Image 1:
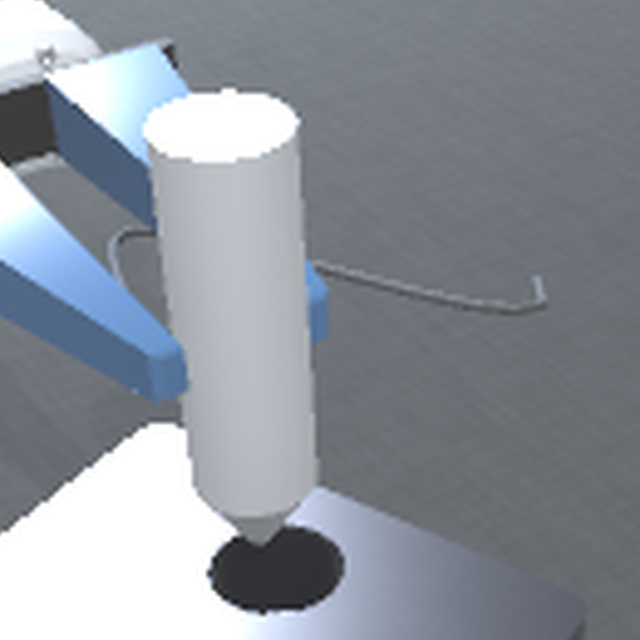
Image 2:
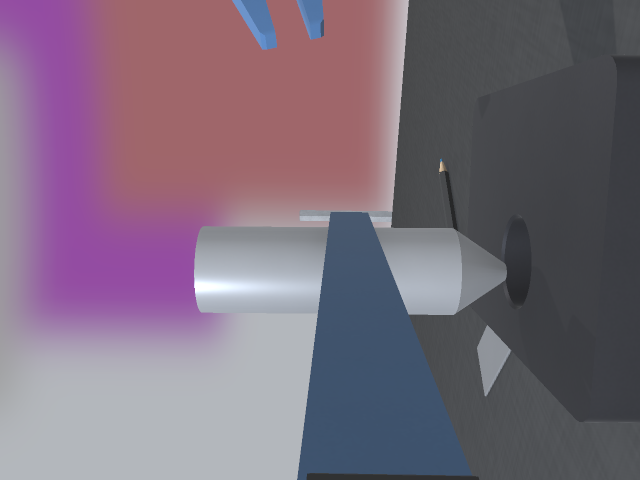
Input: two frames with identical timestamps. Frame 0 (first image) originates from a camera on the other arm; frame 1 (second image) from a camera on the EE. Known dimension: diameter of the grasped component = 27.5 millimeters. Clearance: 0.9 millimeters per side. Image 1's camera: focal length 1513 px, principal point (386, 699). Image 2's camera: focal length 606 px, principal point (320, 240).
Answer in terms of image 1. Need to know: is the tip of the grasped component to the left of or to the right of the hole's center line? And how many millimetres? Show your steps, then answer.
Tip at (259, 536), hole at (276, 568)
Gap along the axis ≈ 5.2 mm
Pushed straight in, it lands at (261, 553)
Its miss has a component of 13.3 px left
Scale that way ≈ 4.41 px/mm
Offset = 13.3 / 4.41 = 3.0 mm
Answer: Left, 3.0 mm

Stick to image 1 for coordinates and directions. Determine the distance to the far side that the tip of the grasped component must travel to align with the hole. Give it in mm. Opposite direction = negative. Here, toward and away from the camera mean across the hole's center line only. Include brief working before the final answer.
Image 1: tip at (259, 536), hole at (276, 568)
Image 2: tip at (504, 271), hole at (515, 261)
Let g be the gap along the axis, d the offset away from image 1's camera, and s the offset to the right in image 1
s ≈ -3.0 mm
In image 1 it looks 7.6 mm out along the axis: 0.76 g + 0.65 d = 7.6
In image 2 it looks 3.3 mm out along the axis: 0.95 g - 0.15 d + 0.26 s = 3.3
Solving: g = 5.2 mm, d = 5.6 mm
Answer: -5.6

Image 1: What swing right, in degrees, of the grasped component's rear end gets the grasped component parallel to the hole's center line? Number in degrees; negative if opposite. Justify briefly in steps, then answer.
Tip at (259, 536)
50 mm back along its center line: (241, 344)
If it were straight, that would be at (240, 344)
The difference has a component of 1.4 px right
At about 4.95 px/mm, that's 1.4 / 4.95 = 0.3 mm
Its rear end leans asin(0.3 / 50) = 0° that way
Answer: 0
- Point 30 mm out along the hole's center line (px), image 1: (266, 460)
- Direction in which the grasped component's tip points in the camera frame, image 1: [0.01, 0.70, 0.71]
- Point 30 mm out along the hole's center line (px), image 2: (423, 260)
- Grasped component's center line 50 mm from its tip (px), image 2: (346, 270)
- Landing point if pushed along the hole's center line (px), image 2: (520, 272)
